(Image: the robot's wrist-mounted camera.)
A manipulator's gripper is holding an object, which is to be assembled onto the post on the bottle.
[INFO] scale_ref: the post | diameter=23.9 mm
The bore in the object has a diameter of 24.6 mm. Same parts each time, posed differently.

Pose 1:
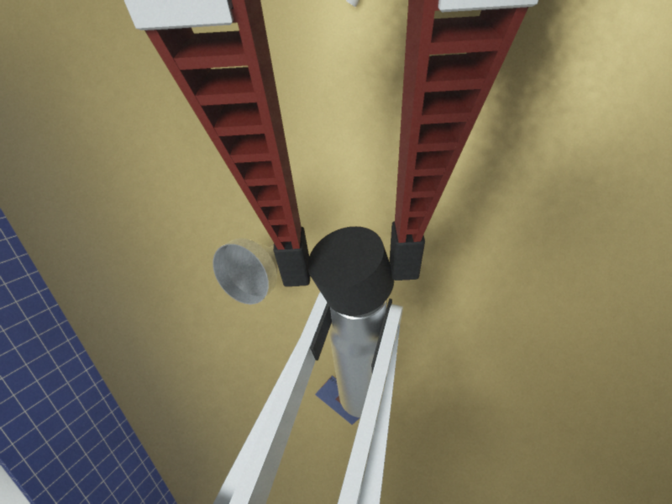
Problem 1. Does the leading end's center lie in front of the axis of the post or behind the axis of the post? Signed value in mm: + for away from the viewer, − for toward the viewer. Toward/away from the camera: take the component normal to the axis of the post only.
-3

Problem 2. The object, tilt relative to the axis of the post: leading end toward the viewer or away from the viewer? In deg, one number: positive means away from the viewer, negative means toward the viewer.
1

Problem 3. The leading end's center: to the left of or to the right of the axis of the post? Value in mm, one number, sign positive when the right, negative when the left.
1

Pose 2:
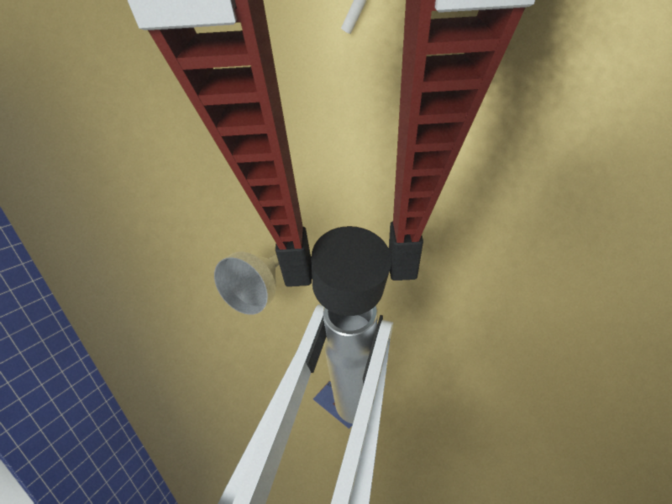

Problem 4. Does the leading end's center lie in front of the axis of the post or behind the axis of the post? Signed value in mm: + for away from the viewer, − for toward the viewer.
-3

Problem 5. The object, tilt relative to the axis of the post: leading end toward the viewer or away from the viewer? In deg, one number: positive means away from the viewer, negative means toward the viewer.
7
